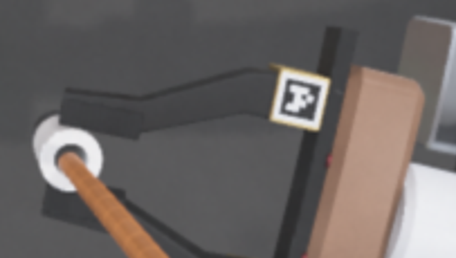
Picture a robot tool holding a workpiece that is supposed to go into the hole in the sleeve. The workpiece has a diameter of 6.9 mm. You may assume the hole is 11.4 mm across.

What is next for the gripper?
Tilt the workpiece's back end 6.5° left and 2.9° toward the top of the picture, pivoting on its tip. Move the workpiece 1.6 mm right. Then slide it straight in.
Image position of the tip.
(69, 163)
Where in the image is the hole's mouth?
(71, 160)
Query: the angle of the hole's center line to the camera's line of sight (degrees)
12.9°
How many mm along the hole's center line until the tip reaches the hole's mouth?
Unclear when looking along the axis: roughly 0 to 25 mm. A side view would settle it.
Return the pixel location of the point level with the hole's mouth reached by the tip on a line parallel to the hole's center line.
(66, 157)
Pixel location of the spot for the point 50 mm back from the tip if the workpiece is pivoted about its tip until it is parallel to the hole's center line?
(88, 202)
